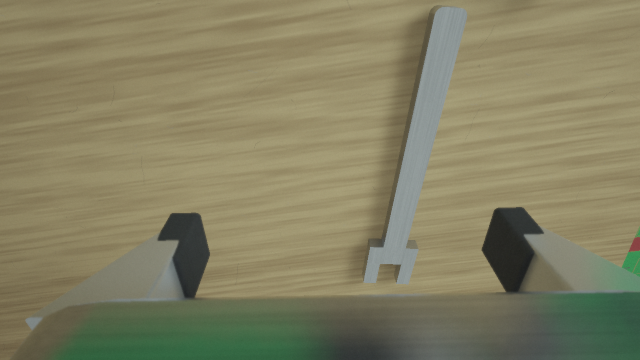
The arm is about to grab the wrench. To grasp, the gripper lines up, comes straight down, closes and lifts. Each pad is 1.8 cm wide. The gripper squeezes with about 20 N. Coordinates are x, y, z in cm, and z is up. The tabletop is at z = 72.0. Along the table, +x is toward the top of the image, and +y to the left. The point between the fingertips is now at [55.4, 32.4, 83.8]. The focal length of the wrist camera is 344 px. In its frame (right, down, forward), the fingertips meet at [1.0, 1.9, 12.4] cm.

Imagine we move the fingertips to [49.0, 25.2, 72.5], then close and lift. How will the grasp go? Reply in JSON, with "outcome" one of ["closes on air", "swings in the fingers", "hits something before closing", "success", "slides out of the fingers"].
{"outcome": "success"}

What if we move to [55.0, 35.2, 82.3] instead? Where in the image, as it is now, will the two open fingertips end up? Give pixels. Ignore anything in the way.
[148, 218] and [399, 214]
